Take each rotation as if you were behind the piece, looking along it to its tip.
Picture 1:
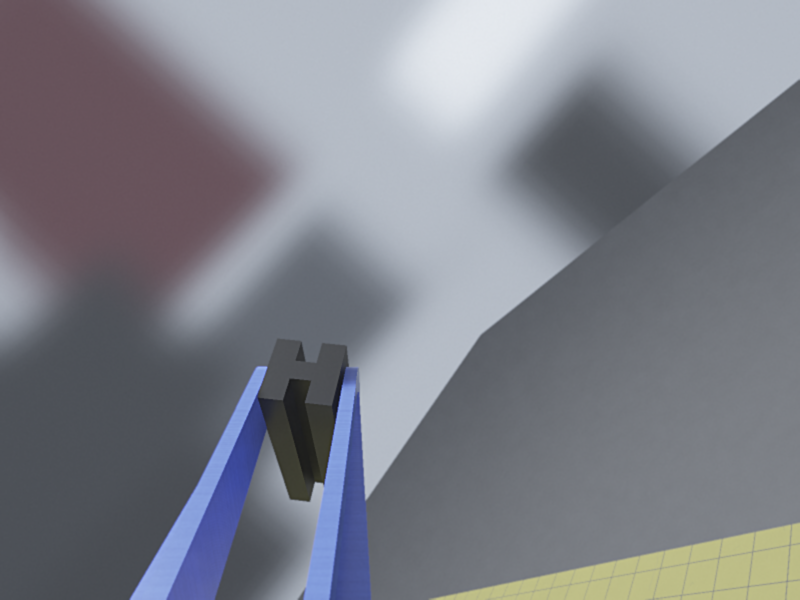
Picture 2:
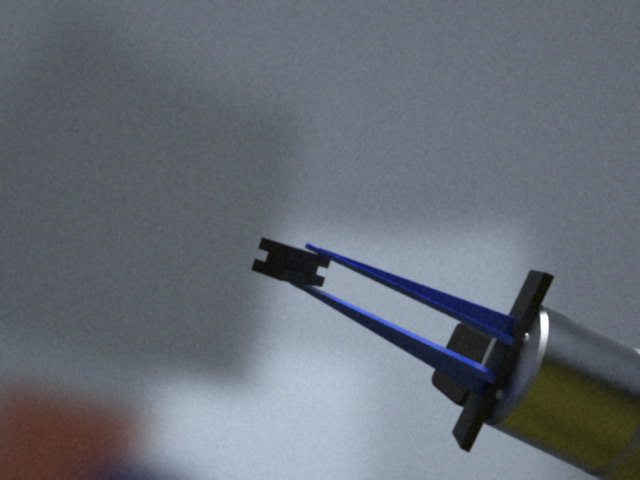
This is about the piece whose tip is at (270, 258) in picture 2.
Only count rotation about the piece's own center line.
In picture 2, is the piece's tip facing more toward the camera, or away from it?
toward
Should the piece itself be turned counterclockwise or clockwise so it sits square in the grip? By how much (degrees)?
counterclockwise, 7.5 degrees
